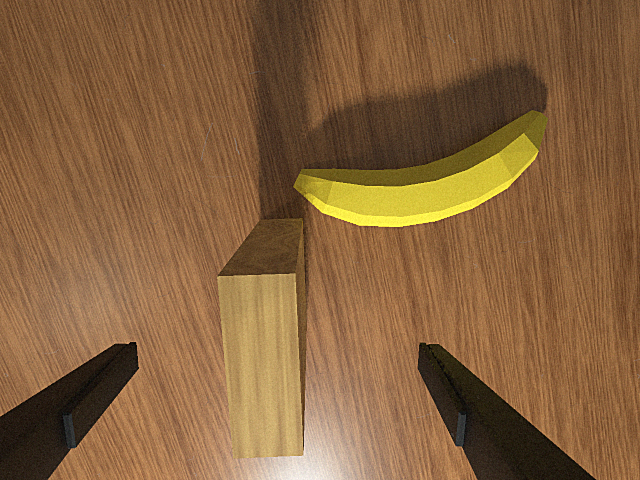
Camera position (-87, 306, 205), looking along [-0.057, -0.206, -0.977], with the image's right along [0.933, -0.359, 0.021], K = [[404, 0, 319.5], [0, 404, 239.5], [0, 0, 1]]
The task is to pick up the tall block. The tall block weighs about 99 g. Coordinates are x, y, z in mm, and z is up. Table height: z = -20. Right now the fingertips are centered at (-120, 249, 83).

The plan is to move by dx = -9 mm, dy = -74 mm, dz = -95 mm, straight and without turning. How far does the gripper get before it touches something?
All the way

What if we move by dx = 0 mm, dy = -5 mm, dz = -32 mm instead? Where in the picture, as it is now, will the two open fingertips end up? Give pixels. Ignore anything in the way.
(177, 327) and (401, 328)

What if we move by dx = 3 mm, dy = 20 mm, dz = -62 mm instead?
(180, 252) and (376, 253)

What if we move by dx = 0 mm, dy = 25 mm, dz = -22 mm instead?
(132, 268) and (382, 270)

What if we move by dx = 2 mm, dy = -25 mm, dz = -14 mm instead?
(188, 392) and (433, 392)

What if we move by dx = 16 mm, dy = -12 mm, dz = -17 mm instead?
(212, 346) and (457, 346)

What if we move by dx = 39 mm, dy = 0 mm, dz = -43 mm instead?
(264, 274) and (478, 275)

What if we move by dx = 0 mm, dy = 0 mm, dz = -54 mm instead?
(187, 297) and (388, 298)
